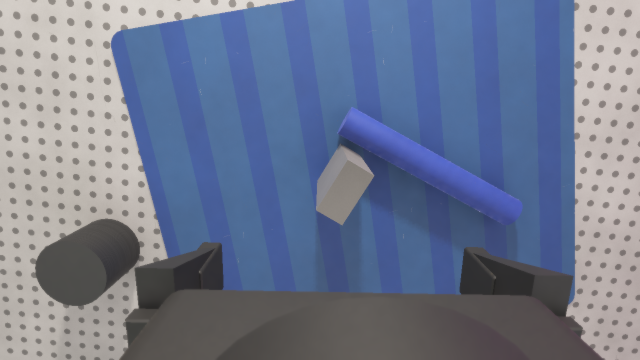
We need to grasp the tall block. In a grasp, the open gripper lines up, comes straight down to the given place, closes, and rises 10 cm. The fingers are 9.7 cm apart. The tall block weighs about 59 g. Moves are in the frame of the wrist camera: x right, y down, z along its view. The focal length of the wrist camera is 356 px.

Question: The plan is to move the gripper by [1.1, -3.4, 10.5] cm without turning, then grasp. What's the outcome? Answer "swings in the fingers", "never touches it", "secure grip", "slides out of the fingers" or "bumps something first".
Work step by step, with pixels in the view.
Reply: Open fingertips: [279, 181] and [417, 183]
Their height above the table: 6.1 cm
Way in: clear.
The fingers overlap it by 2.4 cm from their tips.
Width at the pads: 3.3 cm
Once gripped, the pads press on it head-on.
Weight: about 59 g
Center of mass: [341, 178], 0.1 cm horizontally from the middle of where it's gripped
The pads can hold that.
Answer: secure grip

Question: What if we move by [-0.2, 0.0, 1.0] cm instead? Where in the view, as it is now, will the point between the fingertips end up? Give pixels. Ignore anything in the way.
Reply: [336, 262]

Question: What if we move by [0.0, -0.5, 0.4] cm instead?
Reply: [341, 254]

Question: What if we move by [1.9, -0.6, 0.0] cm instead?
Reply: [389, 252]

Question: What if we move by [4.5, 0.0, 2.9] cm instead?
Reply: [431, 253]
